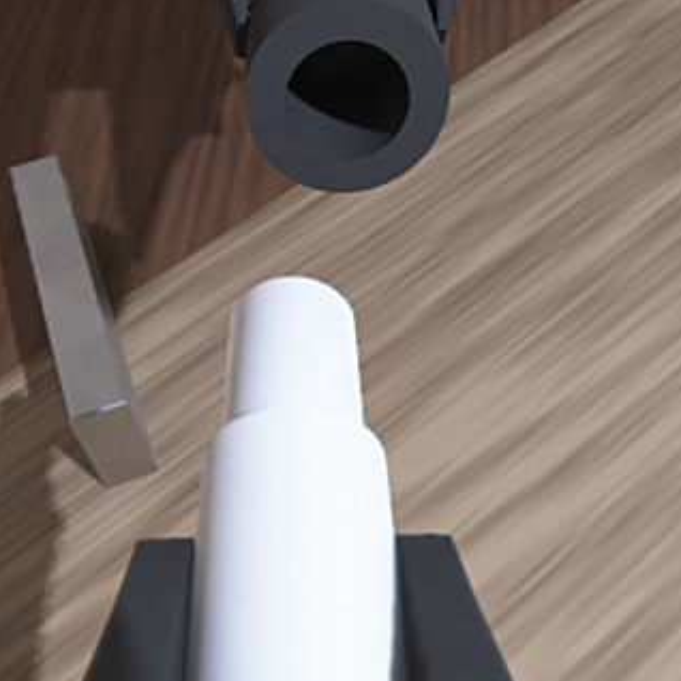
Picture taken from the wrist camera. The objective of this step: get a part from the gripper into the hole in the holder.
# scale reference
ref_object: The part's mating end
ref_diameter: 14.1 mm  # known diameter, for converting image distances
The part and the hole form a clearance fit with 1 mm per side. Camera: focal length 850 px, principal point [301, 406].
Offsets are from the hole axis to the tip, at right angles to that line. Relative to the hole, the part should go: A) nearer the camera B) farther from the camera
A
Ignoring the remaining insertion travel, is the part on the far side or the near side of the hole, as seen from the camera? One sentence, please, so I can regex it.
It is on the far side.
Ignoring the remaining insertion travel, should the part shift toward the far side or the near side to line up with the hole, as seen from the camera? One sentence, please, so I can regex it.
It should shift toward the near side.
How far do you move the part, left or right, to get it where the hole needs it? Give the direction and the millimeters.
8.2 mm right
